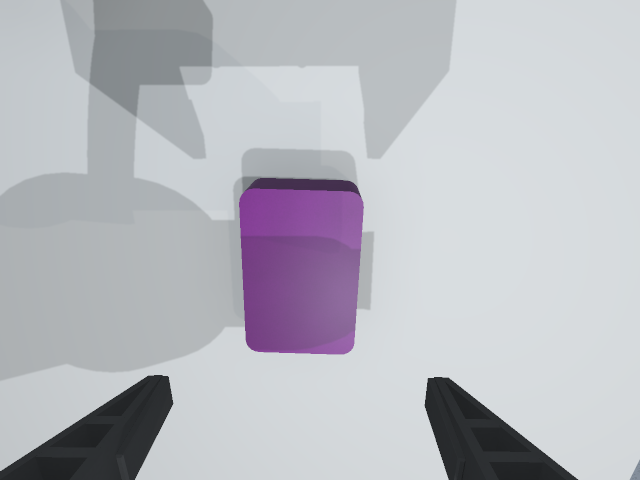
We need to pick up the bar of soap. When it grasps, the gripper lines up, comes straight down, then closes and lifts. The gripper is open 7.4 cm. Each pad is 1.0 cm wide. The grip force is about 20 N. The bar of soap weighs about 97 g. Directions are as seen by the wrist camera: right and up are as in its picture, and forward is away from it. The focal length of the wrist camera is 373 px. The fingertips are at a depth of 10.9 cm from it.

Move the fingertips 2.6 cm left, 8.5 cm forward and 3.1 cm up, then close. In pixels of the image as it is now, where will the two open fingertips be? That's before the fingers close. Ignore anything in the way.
(186, 265) and (328, 265)

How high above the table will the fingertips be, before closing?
1.0 cm

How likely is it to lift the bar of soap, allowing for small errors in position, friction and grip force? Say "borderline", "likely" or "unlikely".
unlikely

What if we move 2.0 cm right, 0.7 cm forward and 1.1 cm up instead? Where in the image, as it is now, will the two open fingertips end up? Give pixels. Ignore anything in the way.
(244, 345) and (483, 346)

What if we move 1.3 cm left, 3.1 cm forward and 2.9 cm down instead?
(168, 432) and (366, 434)

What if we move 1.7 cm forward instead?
(191, 369) and (411, 371)

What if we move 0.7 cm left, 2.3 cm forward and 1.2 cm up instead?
(178, 329) and (388, 330)

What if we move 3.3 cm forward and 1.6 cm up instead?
(206, 313) and (400, 314)

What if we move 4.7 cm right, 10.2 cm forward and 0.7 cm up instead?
(326, 304) and (458, 305)

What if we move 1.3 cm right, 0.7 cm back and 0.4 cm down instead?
(208, 414) and (481, 417)

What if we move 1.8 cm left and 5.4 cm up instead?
(109, 203) and (362, 203)
